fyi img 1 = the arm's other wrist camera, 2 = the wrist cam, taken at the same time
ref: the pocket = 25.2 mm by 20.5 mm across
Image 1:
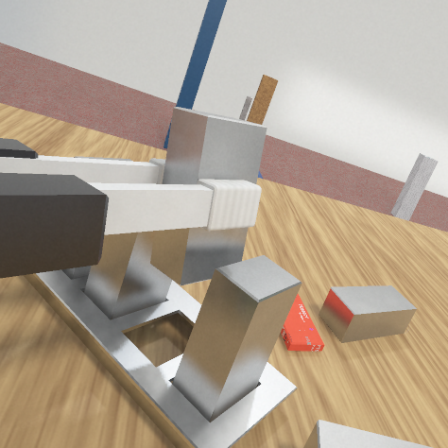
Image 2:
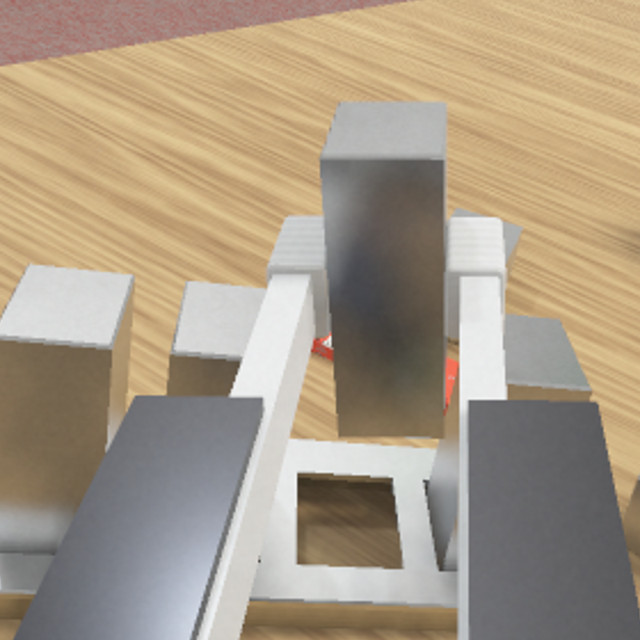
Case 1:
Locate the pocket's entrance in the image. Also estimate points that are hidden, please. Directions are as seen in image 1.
(168, 335)

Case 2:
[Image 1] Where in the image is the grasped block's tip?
(196, 269)

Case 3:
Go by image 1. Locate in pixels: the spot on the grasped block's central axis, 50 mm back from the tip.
(220, 126)

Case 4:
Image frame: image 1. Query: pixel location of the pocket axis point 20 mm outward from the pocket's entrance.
(184, 291)

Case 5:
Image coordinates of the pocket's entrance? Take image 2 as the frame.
(347, 518)

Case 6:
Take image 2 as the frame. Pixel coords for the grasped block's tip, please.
(395, 397)

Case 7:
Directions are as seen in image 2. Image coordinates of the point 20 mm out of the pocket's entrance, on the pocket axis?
(364, 439)

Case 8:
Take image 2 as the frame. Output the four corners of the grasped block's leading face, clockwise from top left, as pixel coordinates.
(354, 361), (443, 362), (441, 438), (341, 437)

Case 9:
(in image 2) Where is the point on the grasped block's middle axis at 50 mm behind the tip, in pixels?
(388, 146)

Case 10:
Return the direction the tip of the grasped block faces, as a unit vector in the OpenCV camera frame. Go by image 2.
[0.00, 0.88, 0.47]

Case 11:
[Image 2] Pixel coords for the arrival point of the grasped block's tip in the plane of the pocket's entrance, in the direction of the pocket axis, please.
(366, 528)

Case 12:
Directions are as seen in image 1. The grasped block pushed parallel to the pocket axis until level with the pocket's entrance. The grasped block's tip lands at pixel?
(169, 343)

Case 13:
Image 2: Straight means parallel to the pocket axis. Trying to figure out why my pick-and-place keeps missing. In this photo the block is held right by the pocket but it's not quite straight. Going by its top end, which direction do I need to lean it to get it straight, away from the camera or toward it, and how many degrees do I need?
Away from the camera, 3°

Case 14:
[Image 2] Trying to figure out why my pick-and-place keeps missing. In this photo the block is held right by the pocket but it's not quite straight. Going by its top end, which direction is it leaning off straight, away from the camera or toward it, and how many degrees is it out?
Toward the camera, 3°

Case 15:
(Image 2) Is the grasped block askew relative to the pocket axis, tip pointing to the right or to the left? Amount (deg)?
Right, 11 degrees

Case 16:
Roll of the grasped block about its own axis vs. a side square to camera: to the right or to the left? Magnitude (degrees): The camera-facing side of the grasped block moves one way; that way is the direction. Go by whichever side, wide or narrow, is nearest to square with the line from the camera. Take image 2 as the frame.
Left, 5 degrees

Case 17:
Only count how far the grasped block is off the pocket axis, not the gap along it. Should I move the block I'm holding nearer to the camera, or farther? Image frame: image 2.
I should move it farther.

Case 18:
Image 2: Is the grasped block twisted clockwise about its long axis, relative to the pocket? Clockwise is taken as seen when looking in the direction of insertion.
Yes
